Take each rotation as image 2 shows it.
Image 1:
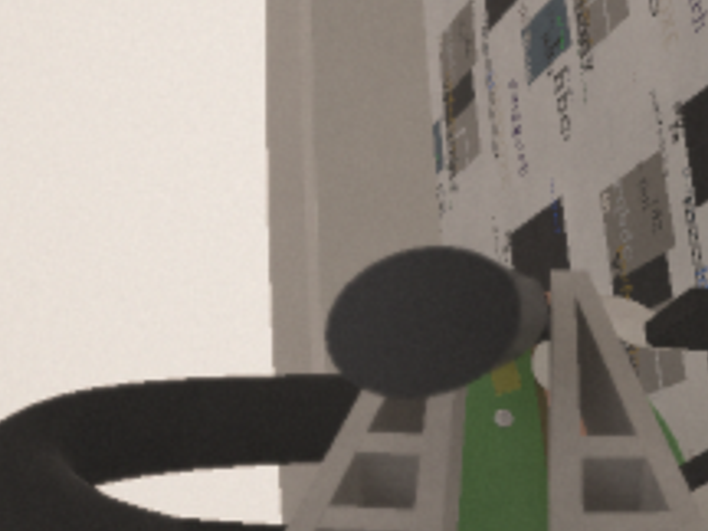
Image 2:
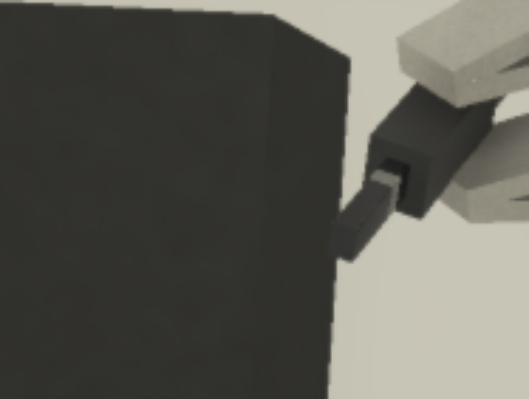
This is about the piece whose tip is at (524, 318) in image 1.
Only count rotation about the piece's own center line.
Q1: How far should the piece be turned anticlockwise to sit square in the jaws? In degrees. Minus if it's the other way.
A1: 17
